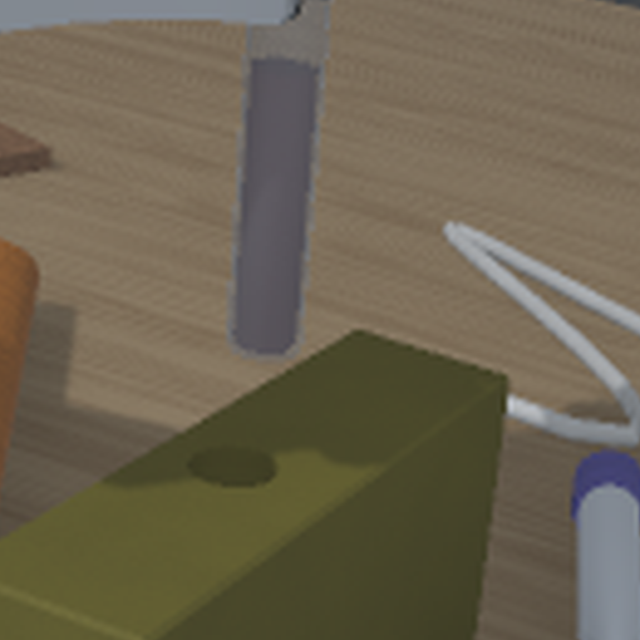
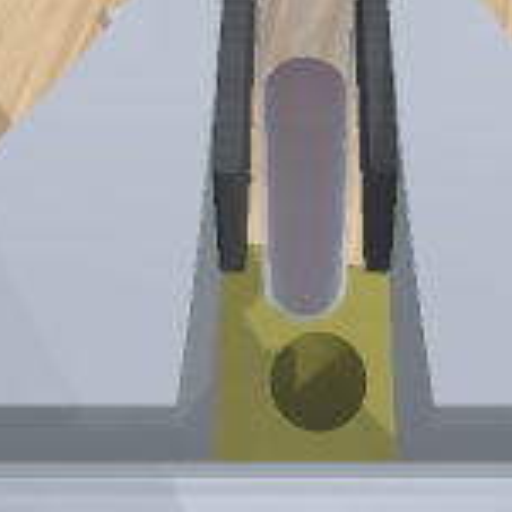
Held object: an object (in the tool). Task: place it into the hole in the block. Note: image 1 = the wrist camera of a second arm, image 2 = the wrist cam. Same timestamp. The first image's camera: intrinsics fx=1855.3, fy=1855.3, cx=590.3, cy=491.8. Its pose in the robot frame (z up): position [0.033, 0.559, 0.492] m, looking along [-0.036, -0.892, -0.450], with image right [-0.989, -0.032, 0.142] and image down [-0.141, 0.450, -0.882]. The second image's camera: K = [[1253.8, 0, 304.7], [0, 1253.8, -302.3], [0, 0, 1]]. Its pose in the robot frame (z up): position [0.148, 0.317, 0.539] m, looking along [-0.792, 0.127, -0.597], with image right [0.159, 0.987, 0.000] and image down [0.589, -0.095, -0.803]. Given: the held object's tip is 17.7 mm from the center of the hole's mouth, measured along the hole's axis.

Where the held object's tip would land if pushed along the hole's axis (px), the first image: [255, 465]
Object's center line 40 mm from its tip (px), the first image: [285, 53]
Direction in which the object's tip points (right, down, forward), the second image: [0.00, 0.81, 0.59]
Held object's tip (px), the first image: [263, 348]
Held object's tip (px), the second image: [305, 288]
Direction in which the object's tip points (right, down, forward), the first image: [-0.15, 0.88, 0.45]
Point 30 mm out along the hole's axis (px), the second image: [320, 253]
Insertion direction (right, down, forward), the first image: [-0.14, 0.88, 0.45]
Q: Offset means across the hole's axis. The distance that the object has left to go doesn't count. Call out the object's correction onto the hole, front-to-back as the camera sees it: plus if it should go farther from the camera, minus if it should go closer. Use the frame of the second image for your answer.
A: -2.5 mm
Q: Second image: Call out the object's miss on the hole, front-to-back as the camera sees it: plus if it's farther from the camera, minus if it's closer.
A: +2.5 mm
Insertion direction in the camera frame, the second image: [0.00, 0.80, 0.60]
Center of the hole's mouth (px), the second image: [318, 380]
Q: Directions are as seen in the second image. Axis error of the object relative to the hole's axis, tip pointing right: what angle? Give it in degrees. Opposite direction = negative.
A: 0
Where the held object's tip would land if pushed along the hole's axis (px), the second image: [305, 359]
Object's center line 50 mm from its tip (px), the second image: [305, 15]
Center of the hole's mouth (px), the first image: [233, 466]
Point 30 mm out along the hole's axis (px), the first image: [246, 262]
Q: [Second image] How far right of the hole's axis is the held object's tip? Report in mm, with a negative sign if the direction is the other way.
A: -1.7
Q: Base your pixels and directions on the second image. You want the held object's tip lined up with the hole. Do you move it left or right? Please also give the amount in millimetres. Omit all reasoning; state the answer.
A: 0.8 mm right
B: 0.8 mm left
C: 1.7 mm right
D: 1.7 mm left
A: C
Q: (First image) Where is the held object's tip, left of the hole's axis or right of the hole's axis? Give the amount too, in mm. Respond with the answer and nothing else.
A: Right, 3.0 mm
